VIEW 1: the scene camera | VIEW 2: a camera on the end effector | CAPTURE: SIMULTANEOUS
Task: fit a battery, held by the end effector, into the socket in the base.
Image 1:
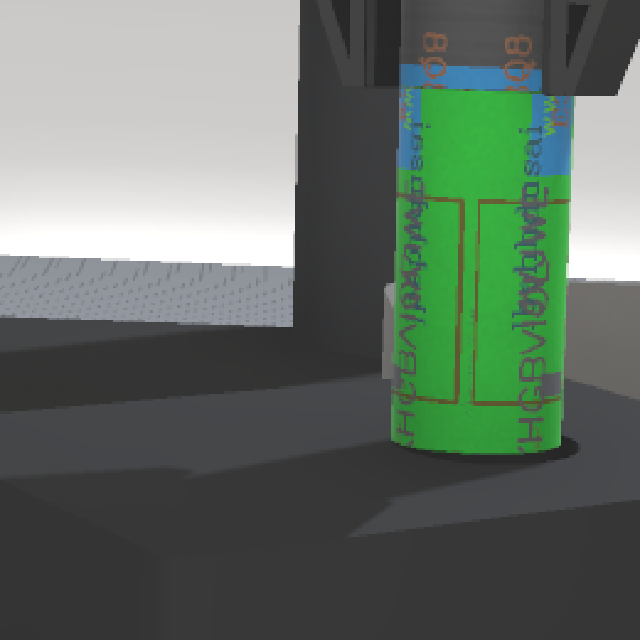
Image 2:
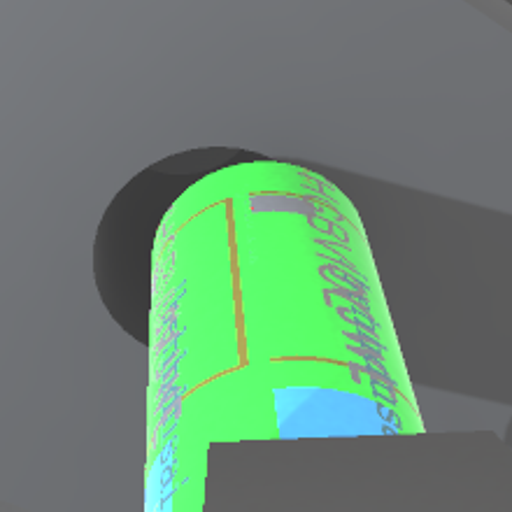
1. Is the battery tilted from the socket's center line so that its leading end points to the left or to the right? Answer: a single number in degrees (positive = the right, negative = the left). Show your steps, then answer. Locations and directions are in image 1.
Leading end at (475, 443)
50 mm back along its center line: (489, 26)
If it were straight, that would be at (496, 27)
The difference has a component of 7.0 px to the left
At about 8.45 px/mm, that's 7.0 / 8.45 = 0.8 mm
Its tail end leans asin(0.8 / 50) = 1° that way, so its leading end points to the right
Final answer: 1

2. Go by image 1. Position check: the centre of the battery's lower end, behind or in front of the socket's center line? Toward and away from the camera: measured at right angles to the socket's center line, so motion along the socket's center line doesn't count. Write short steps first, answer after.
Image 1: leading end at (475, 443), socket at (485, 442)
Image 2: leading end at (259, 259), socket at (213, 261)
Let g be the gap along the axis, d the offset away from image 1's camera, and s the offset to the right in image 1
s ≈ -1.2 mm
In image 1 it looks -0.1 mm out along the axis: 0.98 g + 0.22 d = -0.1
In image 2 it looks 4.5 mm across the axis (right is positive): -0.97 d - 0.23 s = 4.5
Solving: g = 0.9 mm, d = -4.4 mm
Final answer: in front

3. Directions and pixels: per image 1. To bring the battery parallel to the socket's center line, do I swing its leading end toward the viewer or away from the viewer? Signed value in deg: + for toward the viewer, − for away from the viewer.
-4
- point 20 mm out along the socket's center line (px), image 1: (493, 283)
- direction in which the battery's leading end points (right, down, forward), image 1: [-0.04, 0.97, 0.23]
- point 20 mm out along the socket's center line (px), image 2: (235, 379)
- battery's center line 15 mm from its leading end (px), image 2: (271, 350)
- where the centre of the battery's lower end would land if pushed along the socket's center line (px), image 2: (258, 255)
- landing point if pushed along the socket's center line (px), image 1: (475, 449)

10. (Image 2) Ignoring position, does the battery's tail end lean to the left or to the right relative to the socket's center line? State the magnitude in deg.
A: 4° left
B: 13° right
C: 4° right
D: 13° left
A

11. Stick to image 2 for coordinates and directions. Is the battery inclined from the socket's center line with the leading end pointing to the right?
yes
